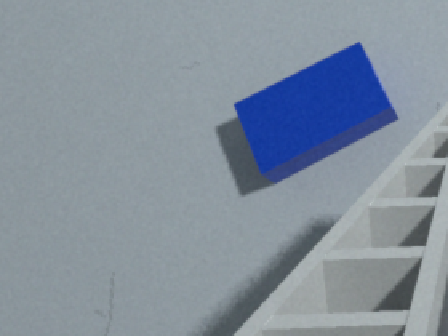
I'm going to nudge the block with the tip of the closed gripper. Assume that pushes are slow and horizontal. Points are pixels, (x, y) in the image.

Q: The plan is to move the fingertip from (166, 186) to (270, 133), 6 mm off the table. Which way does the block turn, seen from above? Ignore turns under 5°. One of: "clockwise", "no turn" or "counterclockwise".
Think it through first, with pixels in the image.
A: In the image, it goes mostly right.
The center of mass is at (318, 111).
The push's line passes through the center of mass.
Pushing right, through the center of mass, slides it with almost no turn.
Answer: no turn
